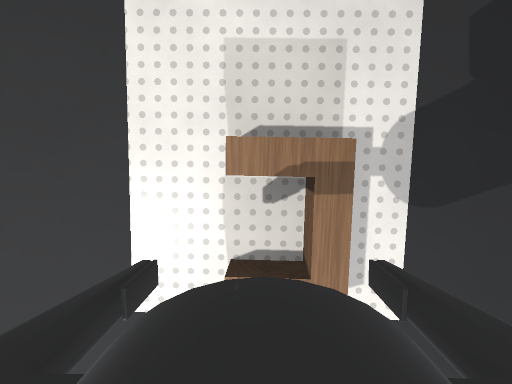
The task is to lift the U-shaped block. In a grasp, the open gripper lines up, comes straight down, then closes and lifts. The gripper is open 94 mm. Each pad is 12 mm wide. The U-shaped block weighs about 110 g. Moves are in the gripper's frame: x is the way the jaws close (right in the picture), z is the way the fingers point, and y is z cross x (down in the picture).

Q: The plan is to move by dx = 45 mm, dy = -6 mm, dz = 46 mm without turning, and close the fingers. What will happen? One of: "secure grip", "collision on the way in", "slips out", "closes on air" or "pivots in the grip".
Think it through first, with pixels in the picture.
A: Open fingertips: [258, 232] and [410, 231]
Their height above the table: 40 mm
Way in: clear.
Between the pads: nothing. They close 7 mm short of it.
Answer: closes on air

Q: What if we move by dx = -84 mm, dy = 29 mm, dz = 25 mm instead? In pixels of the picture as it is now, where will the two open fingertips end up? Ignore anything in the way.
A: [32, 302] and [197, 303]

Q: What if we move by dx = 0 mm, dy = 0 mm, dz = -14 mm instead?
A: [144, 285] and [383, 286]

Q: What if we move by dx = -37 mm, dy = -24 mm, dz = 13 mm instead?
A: [92, 214] and [282, 213]

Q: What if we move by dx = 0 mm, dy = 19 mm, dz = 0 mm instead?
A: [160, 311] and [366, 313]

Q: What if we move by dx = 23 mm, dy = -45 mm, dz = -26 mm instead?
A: [190, 173] and [478, 171]

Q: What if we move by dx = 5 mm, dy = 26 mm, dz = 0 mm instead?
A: [171, 327] and [376, 328]

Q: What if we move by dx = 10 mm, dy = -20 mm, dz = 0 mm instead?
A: [178, 227] and [392, 227]
